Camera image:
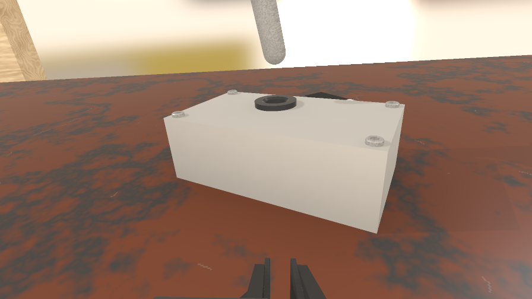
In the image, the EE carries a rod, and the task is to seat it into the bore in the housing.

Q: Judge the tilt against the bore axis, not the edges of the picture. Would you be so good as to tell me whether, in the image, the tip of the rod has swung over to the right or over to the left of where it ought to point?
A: It has swung 10° over to the right.
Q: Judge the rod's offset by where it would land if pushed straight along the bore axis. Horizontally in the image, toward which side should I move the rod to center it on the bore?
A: The left.
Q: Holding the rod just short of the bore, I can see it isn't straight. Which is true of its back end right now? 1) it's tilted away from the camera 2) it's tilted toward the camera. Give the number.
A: 2
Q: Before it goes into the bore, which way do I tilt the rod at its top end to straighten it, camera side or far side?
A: Far side
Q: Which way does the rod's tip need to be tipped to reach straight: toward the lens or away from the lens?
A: Toward the lens, by 6°.
